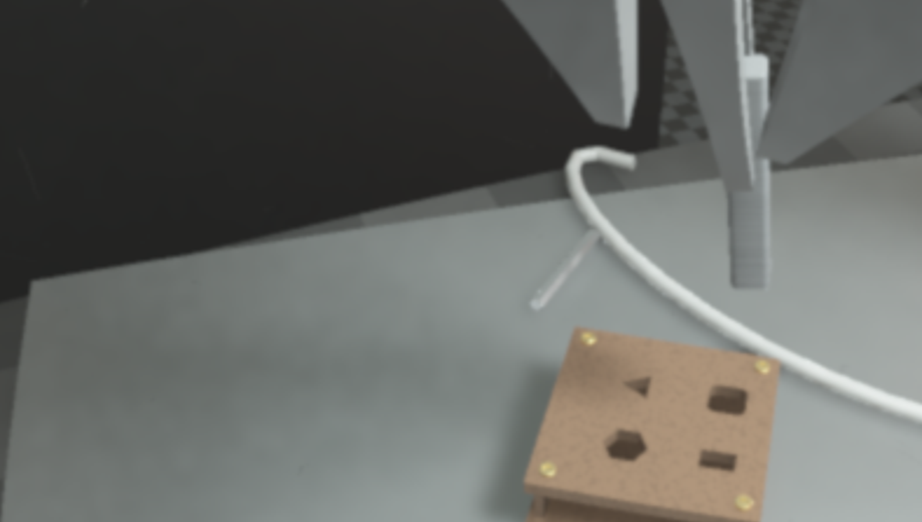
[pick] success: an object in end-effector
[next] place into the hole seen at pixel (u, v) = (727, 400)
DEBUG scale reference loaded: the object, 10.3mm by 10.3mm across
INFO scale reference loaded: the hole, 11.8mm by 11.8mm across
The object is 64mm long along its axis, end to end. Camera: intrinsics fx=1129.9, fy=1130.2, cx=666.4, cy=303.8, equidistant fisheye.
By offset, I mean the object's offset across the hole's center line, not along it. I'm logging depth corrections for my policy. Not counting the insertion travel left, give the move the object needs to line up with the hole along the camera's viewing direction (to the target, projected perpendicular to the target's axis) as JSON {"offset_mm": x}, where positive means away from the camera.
{"offset_mm": 9.1}
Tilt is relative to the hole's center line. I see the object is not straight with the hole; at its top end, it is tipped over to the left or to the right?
It is tipped to the left.
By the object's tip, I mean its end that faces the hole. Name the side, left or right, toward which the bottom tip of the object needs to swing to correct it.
left
